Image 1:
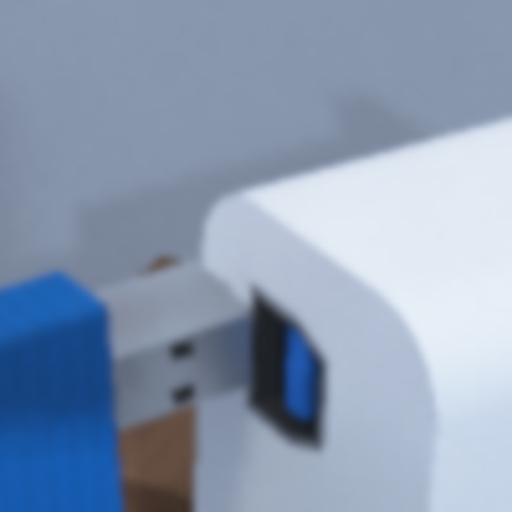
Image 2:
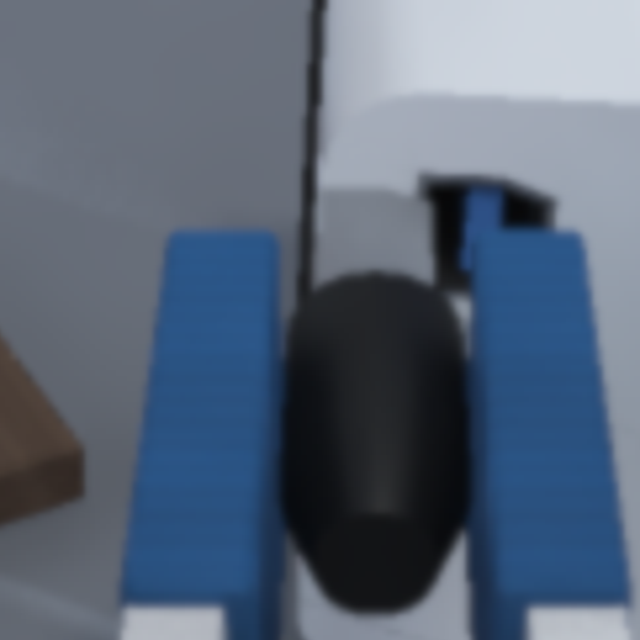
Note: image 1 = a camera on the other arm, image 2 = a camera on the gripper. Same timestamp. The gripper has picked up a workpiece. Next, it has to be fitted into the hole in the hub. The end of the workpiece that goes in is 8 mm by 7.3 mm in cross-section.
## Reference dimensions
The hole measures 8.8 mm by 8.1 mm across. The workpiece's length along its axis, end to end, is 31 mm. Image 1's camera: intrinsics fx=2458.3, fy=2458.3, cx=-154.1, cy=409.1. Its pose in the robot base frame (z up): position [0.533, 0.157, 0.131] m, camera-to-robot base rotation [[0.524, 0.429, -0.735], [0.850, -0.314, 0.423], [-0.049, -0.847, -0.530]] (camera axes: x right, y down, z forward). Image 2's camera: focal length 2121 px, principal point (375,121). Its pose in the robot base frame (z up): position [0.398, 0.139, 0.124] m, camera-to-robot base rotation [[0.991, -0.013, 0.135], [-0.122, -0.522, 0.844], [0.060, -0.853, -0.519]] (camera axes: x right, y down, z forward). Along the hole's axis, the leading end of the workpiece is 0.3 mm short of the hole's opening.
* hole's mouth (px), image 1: (286,375)
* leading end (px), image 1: (225,328)
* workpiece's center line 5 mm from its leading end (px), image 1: (164,348)
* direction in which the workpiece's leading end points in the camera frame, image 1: [0.90, -0.30, 0.31]
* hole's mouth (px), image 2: (482,239)
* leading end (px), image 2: (375,234)
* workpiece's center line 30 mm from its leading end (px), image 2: (375,558)
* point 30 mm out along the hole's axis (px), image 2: (507,545)
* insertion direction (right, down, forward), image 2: [0.00, -0.52, 0.85]
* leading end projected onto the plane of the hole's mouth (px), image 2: (375,231)
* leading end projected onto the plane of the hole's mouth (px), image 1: (229,326)
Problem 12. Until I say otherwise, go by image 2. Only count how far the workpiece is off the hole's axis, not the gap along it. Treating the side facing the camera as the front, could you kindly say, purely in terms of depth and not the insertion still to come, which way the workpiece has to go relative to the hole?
Toward the back
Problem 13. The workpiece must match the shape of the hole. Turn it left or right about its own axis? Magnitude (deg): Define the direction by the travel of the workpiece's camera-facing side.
right, 3°
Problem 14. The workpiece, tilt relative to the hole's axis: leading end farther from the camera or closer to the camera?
closer
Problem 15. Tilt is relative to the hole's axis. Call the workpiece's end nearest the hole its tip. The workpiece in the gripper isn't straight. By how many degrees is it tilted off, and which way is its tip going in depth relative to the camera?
2°, tip toward the camera
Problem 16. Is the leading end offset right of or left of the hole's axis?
left
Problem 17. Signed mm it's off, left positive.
7.2 mm
